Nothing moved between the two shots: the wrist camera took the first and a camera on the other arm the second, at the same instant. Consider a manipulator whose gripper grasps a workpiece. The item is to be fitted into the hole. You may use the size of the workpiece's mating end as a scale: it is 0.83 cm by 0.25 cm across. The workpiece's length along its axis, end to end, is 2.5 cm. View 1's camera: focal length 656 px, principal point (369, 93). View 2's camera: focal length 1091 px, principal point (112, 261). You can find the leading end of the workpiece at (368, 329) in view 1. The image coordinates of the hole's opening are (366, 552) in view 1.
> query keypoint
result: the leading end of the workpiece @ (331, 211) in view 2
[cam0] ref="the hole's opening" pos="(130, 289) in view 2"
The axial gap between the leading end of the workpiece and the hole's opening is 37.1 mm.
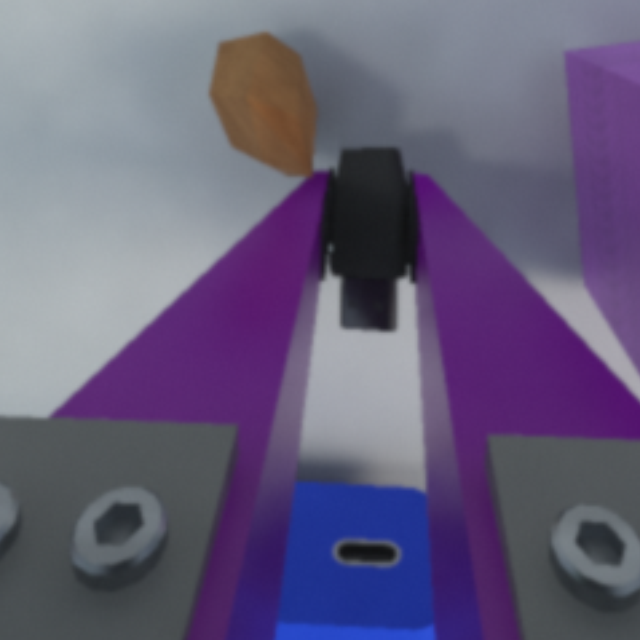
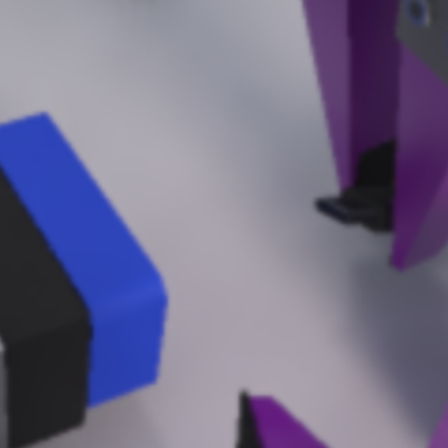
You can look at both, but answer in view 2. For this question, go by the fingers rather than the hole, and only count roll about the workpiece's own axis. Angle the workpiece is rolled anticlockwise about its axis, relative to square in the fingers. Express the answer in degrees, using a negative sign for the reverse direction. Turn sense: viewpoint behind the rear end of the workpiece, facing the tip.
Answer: -20
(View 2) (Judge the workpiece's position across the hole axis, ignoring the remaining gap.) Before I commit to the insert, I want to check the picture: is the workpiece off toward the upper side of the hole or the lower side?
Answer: It's off toward the upper side in the picture.
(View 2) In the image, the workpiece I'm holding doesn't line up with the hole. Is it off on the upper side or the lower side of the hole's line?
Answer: upper
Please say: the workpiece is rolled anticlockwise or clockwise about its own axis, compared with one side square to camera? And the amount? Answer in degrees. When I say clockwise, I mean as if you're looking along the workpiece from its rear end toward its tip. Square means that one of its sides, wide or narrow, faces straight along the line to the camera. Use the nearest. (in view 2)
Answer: Can't tell exactly from this view: somewhere between 9° anticlockwise and 43° anticlockwise. A closer look or another angle would help.
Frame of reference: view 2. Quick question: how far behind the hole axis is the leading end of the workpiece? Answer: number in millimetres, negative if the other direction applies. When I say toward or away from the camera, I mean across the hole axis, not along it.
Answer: -0.4
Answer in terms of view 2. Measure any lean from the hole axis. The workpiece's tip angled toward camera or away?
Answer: toward
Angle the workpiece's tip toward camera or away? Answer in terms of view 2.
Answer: away
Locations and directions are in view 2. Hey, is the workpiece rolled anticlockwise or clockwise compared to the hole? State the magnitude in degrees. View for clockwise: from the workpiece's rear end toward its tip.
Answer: 19° clockwise
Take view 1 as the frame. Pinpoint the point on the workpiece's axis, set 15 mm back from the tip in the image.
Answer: (369, 218)
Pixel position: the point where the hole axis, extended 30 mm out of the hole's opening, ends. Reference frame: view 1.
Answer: (372, 371)
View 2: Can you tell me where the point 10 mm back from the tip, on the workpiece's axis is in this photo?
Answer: (372, 209)
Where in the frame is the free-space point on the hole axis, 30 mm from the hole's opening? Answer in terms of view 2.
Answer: (296, 231)
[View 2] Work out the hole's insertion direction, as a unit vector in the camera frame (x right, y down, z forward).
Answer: [-0.89, 0.30, -0.34]
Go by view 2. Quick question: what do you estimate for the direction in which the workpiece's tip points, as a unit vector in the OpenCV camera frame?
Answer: [-0.80, 0.05, -0.59]
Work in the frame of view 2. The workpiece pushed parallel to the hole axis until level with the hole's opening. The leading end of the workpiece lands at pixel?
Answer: (128, 281)
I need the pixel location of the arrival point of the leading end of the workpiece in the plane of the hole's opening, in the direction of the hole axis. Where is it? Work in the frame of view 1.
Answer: (361, 558)
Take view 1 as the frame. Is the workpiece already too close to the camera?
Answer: Yes
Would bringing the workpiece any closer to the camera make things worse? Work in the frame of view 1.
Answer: Yes
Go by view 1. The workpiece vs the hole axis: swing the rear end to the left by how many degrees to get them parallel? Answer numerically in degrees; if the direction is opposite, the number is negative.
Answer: -1
